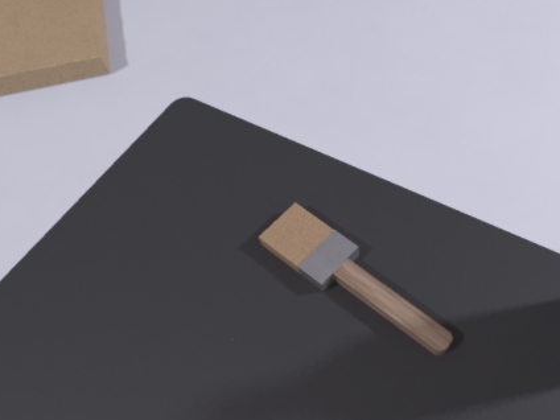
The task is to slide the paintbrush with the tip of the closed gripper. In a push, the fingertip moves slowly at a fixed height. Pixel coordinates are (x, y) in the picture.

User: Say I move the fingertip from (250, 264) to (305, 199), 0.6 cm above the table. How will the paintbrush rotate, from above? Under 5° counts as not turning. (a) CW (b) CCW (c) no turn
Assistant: a
